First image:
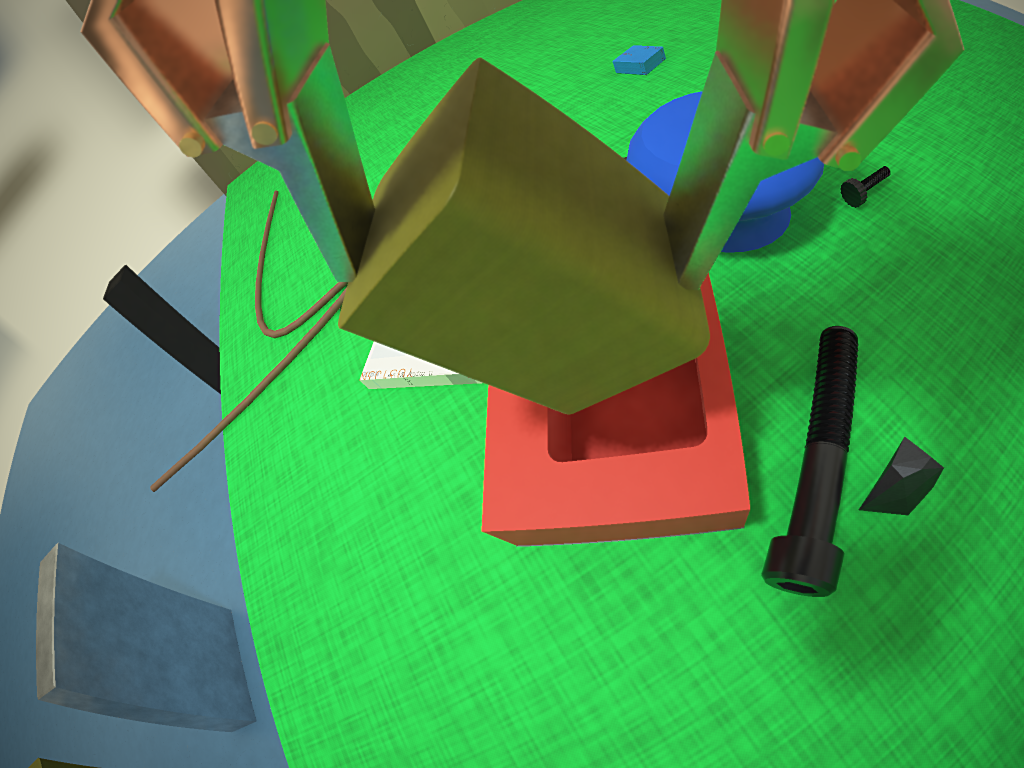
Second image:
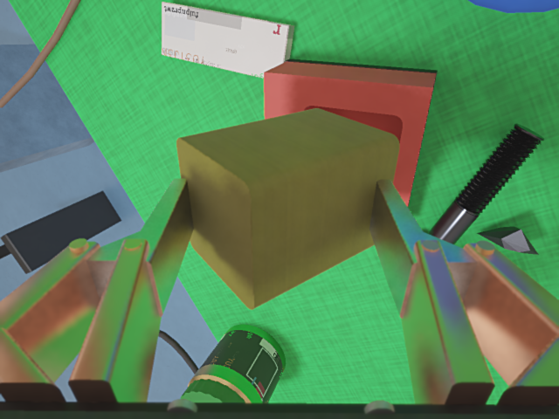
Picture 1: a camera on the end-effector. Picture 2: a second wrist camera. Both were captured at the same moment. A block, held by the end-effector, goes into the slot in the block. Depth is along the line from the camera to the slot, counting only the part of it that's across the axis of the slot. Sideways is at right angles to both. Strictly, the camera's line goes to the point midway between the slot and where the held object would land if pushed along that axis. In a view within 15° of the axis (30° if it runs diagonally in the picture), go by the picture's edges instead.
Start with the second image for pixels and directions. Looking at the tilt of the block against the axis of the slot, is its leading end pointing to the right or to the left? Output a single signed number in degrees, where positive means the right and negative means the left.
29

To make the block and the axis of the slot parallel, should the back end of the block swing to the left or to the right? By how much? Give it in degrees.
right, 29 degrees

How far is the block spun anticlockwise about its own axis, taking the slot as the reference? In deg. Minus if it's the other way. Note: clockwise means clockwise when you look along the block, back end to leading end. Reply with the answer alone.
0

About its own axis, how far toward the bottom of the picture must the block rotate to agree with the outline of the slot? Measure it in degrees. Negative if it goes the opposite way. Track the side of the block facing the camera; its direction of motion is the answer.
0

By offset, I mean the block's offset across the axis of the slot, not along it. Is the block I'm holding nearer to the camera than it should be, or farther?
It's nearer than it should be.

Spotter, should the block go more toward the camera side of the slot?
No

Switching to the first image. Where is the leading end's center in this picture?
(622, 307)

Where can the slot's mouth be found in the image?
(621, 380)

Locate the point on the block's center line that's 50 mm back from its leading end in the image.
(470, 221)

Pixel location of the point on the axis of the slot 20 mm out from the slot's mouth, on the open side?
(609, 351)

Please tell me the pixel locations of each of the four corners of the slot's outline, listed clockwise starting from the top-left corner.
(546, 328), (687, 303), (709, 444), (547, 463)

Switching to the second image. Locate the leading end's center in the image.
(345, 174)

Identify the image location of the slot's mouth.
(346, 157)

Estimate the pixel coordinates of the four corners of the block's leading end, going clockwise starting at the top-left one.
(312, 105), (402, 137), (381, 246), (306, 200)

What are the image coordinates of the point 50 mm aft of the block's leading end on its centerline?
(253, 207)

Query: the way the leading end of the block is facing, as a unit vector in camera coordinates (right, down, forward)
[0.80, -0.30, 0.52]

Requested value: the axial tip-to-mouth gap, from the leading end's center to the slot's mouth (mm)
32.1 mm

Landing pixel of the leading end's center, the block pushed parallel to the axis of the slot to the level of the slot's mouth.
(360, 148)

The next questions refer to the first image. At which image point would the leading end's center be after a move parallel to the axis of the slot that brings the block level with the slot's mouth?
(640, 361)
